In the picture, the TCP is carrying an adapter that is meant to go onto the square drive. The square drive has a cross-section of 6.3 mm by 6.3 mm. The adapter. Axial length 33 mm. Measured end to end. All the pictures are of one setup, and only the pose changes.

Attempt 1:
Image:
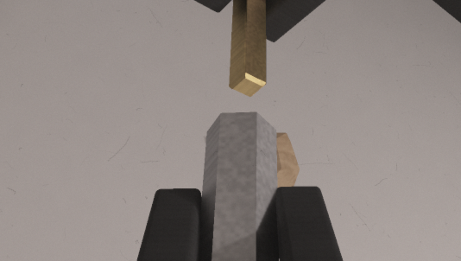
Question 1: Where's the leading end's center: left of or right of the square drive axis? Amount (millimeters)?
1.1 mm left
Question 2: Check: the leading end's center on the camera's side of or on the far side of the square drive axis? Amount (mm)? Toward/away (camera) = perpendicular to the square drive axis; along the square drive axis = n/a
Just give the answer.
0.5 mm to the camera's side
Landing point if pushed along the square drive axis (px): (242, 86)

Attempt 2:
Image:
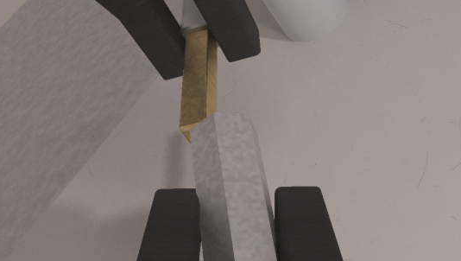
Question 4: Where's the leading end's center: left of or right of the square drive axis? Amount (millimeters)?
5.5 mm right
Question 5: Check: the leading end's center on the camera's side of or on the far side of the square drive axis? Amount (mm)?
3.6 mm to the camera's side
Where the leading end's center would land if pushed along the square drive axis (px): (223, 125)

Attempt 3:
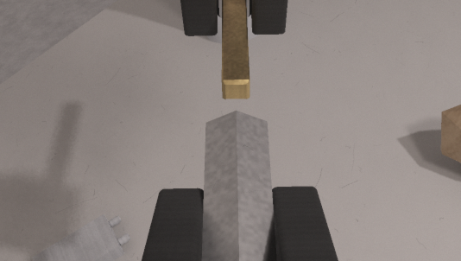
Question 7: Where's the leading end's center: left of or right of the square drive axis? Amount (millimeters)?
0.0 mm
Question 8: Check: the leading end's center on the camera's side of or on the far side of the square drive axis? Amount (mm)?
0.0 mm
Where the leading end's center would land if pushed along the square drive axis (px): (235, 91)

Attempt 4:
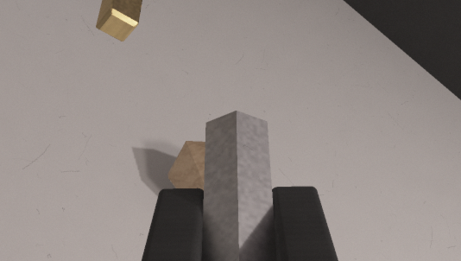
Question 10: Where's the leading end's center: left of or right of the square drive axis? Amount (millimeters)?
26.0 mm right
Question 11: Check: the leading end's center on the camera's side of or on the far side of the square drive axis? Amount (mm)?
17.1 mm to the far side
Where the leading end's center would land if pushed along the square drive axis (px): (236, 96)

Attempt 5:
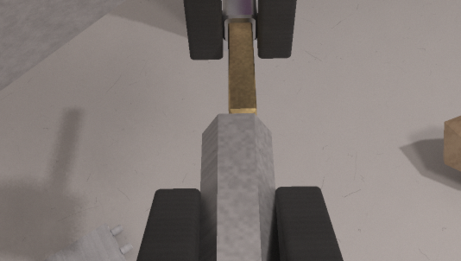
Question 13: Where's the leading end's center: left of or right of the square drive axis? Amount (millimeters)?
1.4 mm left
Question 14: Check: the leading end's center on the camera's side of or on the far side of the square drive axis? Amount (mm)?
4.1 mm to the camera's side
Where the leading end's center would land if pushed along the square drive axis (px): (236, 108)
